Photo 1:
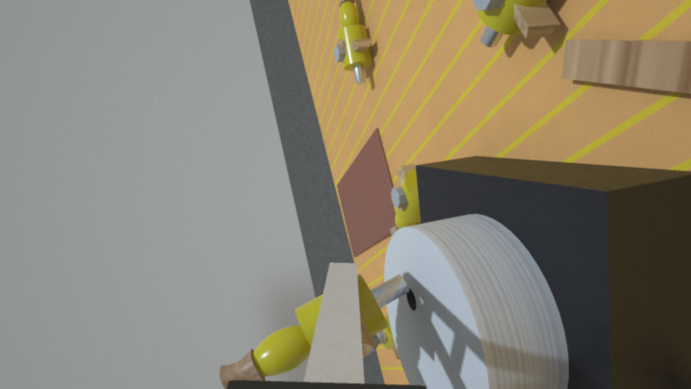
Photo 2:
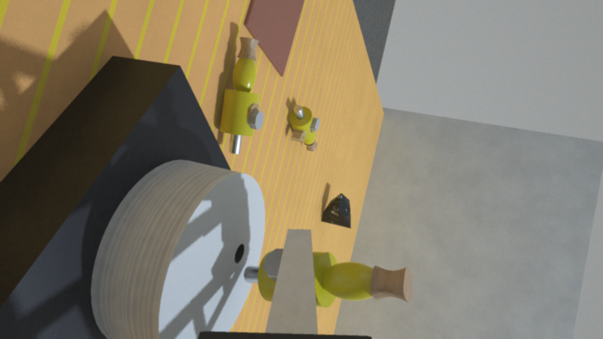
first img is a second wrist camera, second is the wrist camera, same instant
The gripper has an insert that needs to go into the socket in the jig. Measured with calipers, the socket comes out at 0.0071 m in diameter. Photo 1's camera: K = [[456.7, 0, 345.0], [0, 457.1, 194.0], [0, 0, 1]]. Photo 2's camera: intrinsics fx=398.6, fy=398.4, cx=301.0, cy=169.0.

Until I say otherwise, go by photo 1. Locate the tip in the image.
(404, 282)
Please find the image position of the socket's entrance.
(411, 299)
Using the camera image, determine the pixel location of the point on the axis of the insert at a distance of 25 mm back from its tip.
(333, 322)
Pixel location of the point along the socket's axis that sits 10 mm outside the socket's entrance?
(382, 306)
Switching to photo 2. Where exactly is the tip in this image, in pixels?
(248, 274)
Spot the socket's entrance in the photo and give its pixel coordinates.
(239, 253)
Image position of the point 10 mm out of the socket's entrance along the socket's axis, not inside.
(263, 260)
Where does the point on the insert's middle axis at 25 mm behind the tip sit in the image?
(305, 277)
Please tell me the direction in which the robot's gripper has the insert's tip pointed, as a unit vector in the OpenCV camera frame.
[-0.86, 0.08, 0.50]
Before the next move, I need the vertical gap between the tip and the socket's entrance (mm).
3.5
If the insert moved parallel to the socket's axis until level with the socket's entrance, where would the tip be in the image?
(240, 271)
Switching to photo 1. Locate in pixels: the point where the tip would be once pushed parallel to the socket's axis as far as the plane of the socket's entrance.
(414, 280)
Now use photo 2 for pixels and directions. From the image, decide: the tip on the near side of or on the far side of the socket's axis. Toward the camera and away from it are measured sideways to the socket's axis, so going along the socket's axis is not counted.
far side
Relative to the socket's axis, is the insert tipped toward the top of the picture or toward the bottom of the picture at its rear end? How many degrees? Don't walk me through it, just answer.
11° up
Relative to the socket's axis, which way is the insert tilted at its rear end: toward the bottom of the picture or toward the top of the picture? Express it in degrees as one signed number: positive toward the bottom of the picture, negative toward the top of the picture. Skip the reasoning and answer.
-11
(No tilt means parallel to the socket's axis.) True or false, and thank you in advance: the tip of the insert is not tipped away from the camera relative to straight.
False
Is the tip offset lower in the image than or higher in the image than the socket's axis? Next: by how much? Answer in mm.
6.2 mm lower
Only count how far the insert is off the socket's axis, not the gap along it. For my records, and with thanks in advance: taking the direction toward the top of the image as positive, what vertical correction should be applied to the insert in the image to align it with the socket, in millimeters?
+6.2 mm
